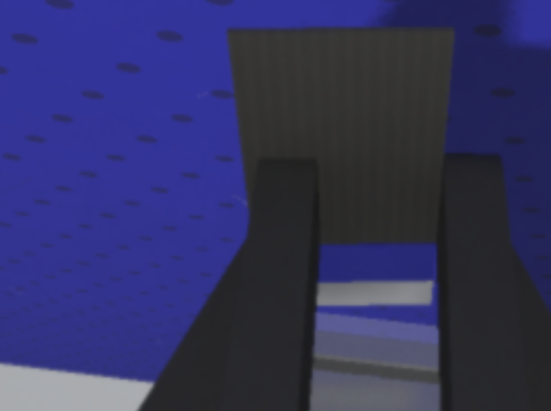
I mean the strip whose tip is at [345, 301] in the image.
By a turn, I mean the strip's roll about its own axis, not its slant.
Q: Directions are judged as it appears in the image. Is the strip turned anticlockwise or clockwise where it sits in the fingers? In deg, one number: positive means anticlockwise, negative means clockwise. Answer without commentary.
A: 2
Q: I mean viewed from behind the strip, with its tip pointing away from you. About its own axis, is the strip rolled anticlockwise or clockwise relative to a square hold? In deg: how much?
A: anticlockwise, 2°
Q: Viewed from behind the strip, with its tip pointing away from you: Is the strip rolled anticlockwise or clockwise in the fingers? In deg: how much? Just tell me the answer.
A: anticlockwise, 2°
